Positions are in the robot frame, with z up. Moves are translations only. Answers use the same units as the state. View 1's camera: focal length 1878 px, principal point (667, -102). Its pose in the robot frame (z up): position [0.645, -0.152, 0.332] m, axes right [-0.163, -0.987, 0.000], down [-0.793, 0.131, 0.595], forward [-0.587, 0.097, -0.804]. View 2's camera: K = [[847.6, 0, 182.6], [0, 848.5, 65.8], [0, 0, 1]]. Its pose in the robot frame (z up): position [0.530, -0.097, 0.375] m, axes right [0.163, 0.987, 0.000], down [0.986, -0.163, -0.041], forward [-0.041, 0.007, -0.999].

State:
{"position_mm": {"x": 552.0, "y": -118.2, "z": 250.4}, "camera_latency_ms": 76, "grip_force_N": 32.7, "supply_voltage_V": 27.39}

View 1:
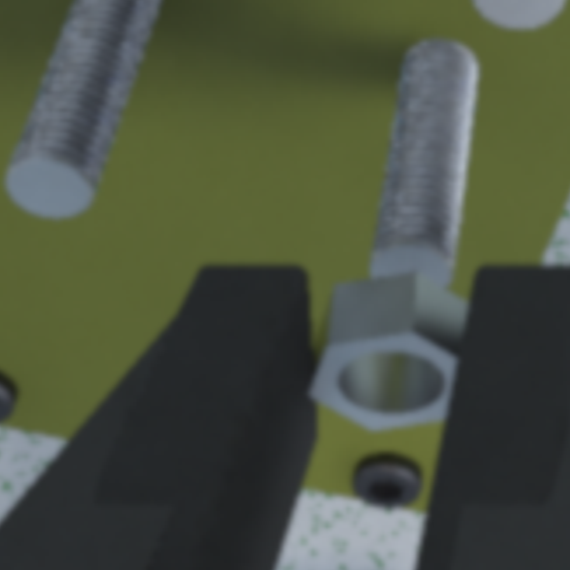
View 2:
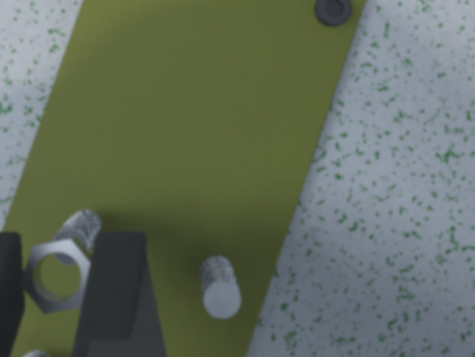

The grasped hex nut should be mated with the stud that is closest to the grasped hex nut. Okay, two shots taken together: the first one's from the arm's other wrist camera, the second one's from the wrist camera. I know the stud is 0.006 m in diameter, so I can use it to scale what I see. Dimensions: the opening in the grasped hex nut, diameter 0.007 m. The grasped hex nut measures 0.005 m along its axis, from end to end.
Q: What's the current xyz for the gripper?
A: {"x": 552.0, "y": -118.2, "z": 250.4}
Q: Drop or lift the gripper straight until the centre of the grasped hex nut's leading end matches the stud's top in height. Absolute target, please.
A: {"x": 552.0, "y": -118.2, "z": 244.0}
